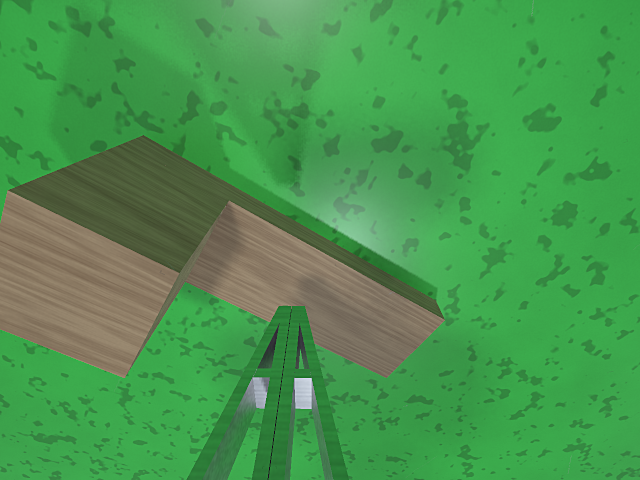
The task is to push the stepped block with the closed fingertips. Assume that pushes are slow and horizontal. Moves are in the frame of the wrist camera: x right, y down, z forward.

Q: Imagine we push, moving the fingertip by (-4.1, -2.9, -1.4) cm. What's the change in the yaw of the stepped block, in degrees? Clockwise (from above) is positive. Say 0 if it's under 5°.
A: -15
